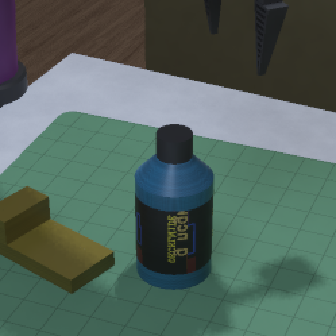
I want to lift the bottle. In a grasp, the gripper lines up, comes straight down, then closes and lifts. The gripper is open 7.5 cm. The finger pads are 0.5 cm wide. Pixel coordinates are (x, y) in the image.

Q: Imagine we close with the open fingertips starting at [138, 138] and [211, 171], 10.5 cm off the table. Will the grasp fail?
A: No
